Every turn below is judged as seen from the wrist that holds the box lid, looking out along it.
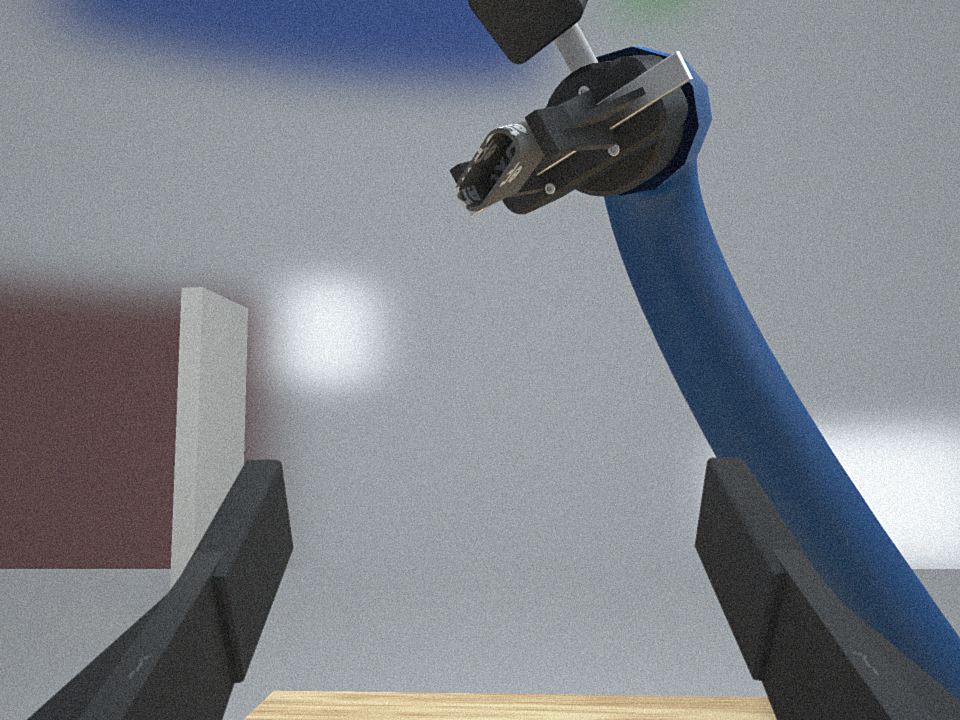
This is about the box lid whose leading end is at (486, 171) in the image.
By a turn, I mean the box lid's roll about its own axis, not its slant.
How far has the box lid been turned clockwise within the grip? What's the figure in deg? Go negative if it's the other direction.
+21
